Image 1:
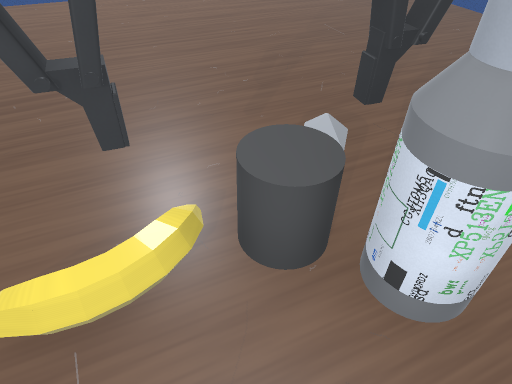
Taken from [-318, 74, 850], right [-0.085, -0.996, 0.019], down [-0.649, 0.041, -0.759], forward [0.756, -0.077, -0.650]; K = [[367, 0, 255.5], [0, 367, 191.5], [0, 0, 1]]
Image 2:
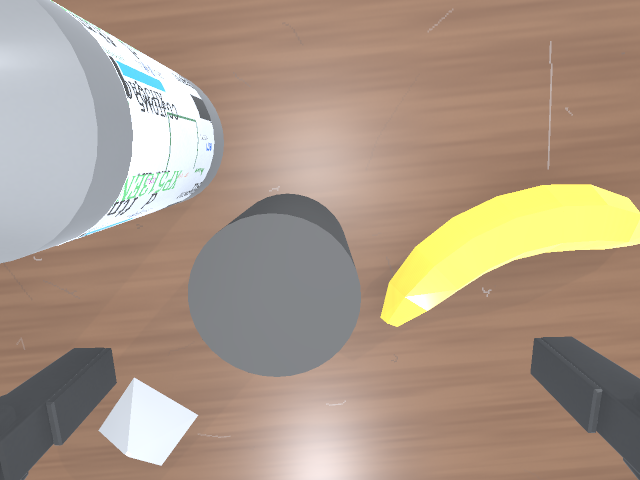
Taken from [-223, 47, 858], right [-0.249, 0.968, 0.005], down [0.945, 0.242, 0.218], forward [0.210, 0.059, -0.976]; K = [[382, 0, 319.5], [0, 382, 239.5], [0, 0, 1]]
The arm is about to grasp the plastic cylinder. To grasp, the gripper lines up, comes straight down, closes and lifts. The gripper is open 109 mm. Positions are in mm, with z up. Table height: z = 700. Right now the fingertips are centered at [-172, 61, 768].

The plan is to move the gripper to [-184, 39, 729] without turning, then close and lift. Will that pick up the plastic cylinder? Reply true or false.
true

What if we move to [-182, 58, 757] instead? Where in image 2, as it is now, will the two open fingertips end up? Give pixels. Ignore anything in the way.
[130, 311] and [513, 302]

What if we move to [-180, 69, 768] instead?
[151, 346] and [572, 336]

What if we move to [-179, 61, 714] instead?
[187, 277] and [463, 270]
